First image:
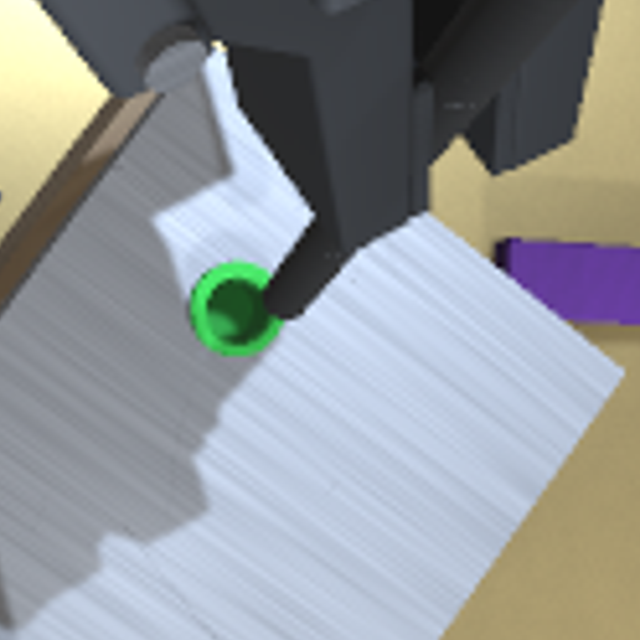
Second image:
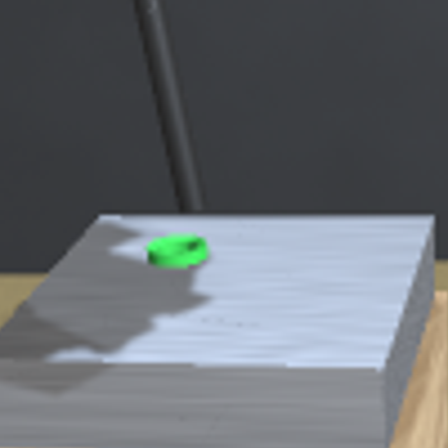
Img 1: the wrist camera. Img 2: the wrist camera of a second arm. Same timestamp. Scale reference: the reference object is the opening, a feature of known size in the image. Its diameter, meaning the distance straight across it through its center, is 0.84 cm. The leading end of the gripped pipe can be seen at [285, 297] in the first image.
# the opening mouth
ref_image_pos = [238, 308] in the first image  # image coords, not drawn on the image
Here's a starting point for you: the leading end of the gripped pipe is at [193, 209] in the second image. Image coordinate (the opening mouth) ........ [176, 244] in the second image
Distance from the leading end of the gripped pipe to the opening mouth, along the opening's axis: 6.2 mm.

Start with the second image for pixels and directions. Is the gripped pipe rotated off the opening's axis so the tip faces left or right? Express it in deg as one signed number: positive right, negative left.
8
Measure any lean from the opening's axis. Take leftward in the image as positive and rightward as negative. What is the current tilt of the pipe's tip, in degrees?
-8°
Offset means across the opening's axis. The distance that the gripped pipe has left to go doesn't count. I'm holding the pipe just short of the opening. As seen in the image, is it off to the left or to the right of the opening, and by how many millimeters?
To the right, 4 mm
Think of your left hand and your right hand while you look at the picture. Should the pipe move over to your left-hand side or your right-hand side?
It should move over to the left-hand side.
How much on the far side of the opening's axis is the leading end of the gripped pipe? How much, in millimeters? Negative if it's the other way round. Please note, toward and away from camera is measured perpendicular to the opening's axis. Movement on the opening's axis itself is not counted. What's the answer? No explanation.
3
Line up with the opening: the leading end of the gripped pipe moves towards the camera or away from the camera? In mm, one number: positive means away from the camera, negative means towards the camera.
-3
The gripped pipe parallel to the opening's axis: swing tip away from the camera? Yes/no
Yes
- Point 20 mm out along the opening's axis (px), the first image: [270, 308]
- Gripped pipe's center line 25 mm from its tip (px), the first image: [315, 258]
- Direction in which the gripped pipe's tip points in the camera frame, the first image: [-0.20, 0.05, 0.98]
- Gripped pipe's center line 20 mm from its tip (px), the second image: [172, 111]
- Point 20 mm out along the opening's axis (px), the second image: [168, 148]
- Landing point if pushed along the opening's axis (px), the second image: [195, 238]
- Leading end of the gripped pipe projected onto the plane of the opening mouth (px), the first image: [275, 298]
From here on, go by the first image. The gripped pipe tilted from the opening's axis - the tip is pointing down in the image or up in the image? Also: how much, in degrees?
10° down
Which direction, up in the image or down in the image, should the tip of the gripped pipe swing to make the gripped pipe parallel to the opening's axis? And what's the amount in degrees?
10° up
